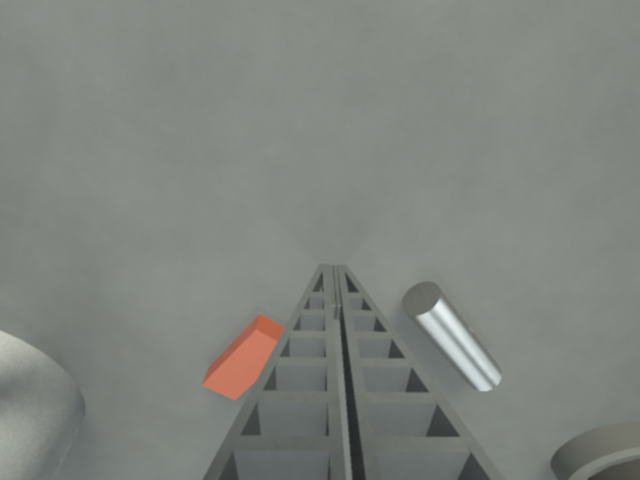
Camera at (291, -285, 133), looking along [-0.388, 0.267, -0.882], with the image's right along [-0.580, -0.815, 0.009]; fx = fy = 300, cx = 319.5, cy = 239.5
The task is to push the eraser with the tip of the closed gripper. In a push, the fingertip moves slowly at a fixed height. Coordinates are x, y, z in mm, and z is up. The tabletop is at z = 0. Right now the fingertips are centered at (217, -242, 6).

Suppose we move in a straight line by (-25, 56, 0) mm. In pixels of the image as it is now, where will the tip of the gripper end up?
(278, 345)

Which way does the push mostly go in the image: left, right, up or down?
down

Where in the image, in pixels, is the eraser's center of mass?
(246, 358)

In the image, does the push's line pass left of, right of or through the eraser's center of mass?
Right of it

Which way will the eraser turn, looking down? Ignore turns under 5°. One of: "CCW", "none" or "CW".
CW

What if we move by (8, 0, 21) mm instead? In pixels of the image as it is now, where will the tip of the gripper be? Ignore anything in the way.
(324, 286)

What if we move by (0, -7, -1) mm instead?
(343, 263)

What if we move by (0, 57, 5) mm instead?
(246, 327)
